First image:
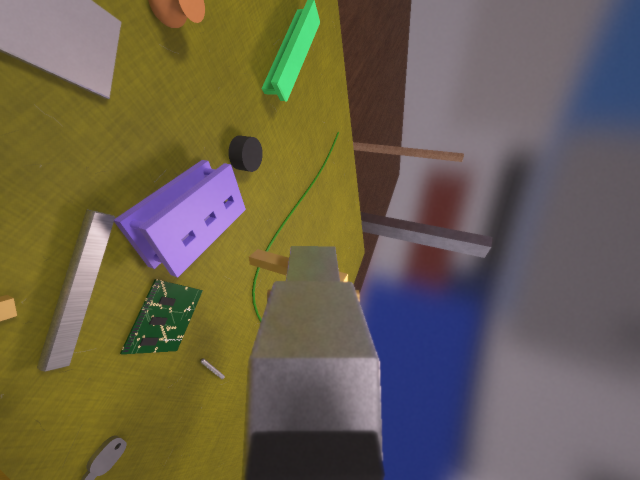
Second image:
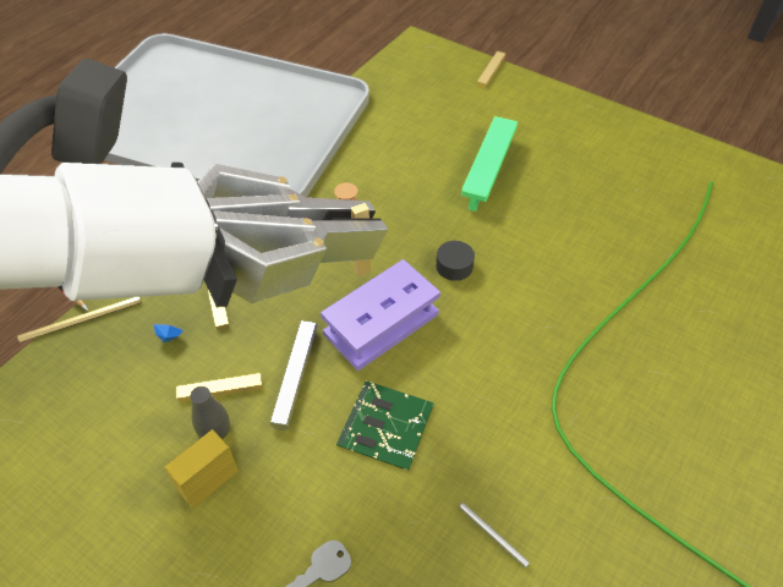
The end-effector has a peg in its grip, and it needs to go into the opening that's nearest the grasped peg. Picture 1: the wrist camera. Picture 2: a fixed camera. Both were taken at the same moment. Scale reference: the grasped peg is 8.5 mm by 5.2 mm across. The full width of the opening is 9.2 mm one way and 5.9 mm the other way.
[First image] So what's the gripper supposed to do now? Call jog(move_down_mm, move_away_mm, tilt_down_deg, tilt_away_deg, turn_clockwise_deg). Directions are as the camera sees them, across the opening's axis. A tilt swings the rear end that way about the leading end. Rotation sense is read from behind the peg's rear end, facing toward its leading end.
jog(0.2, -0.1, 0, 0, -14)
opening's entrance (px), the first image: (189, 238)
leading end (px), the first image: (253, 256)
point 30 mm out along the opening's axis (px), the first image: (227, 249)
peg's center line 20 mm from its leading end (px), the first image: (285, 265)
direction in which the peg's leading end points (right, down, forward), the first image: [-0.91, -0.22, 0.35]
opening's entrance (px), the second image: (364, 318)
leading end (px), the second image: (362, 271)
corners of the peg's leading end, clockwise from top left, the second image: (354, 271), (367, 266), (370, 272), (358, 276)
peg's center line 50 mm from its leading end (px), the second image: (360, 213)
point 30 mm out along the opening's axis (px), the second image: (363, 290)
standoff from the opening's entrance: 47.9 mm
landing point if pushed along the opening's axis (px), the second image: (364, 318)
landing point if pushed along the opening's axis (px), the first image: (189, 238)
